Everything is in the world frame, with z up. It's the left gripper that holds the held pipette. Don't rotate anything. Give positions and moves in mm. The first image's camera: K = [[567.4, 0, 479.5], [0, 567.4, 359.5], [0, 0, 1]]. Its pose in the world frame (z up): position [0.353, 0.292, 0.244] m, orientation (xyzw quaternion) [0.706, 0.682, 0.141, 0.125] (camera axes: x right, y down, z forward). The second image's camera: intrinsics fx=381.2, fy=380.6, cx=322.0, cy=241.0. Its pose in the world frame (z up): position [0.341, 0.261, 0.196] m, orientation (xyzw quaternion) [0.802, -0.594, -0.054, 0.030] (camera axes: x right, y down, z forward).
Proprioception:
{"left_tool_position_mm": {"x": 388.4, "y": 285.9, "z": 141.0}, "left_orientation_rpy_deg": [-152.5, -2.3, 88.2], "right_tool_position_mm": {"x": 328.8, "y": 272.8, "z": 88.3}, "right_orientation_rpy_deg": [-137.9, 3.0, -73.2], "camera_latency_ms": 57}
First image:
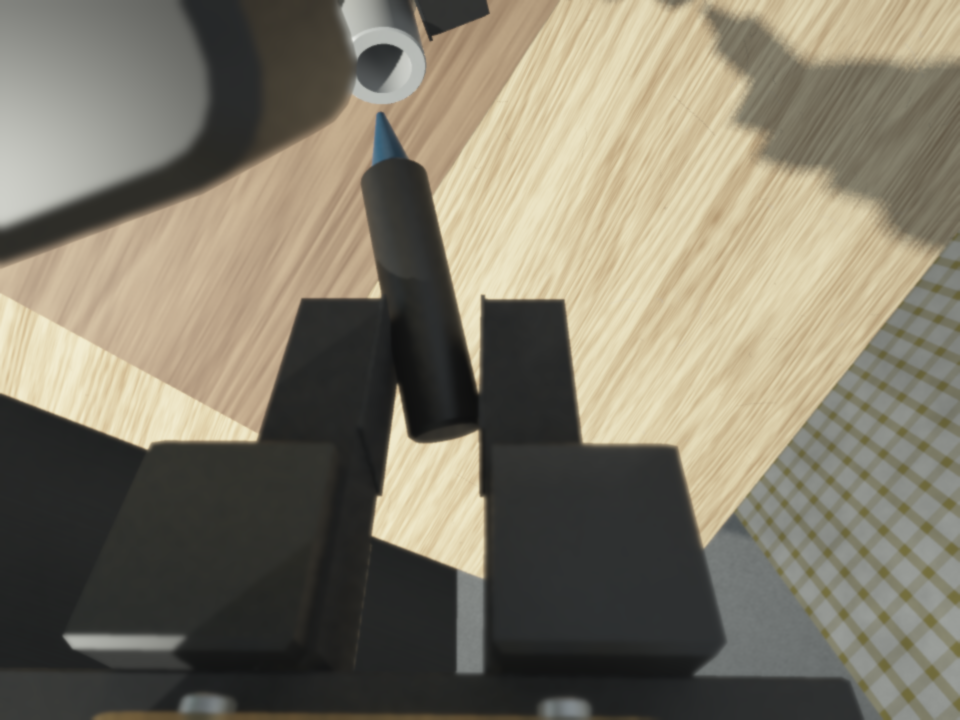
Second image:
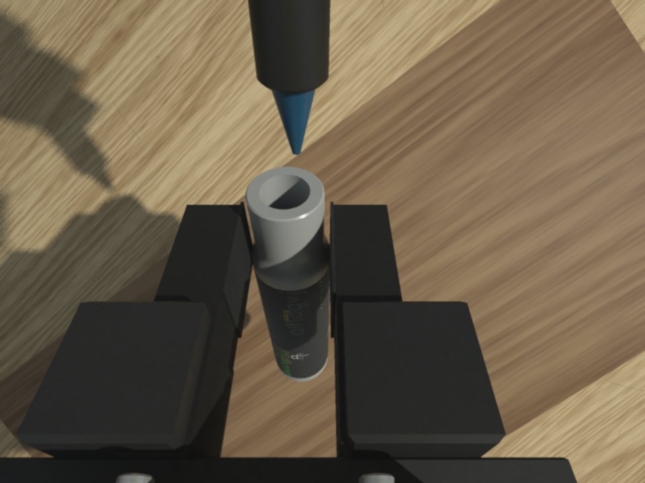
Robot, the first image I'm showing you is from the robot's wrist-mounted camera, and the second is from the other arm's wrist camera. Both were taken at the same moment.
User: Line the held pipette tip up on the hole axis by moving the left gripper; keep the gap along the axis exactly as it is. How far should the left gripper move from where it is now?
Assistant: {"x": -2.4, "y": 2.6, "z": 1.8}
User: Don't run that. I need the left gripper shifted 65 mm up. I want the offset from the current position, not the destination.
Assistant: {"x": 0.0, "y": 0.0, "z": 65.0}
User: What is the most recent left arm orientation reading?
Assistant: [-152.5, -2.3, 88.2]
